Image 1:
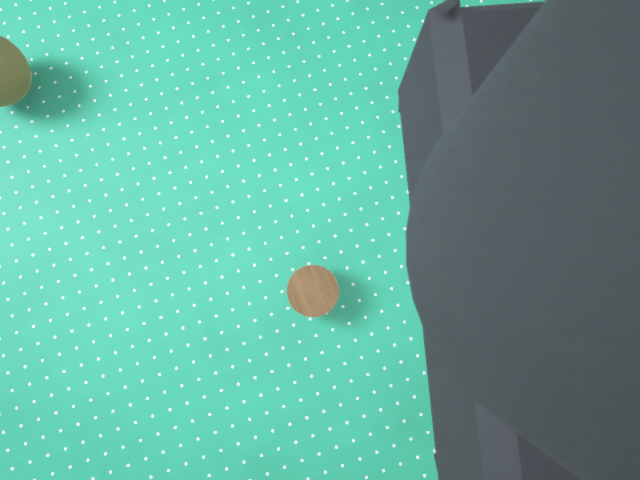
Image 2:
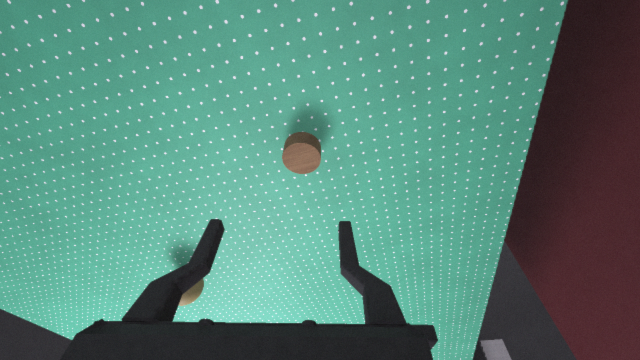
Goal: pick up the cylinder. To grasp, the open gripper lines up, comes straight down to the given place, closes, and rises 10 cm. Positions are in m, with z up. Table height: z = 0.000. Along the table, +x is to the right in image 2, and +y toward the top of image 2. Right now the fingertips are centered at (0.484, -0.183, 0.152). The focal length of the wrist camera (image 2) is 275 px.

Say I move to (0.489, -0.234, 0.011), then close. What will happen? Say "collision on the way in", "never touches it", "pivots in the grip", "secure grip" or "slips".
secure grip

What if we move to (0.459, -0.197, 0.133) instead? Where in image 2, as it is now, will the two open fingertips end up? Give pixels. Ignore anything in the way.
(196, 216) and (295, 217)

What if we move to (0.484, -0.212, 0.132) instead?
(242, 230) and (335, 231)
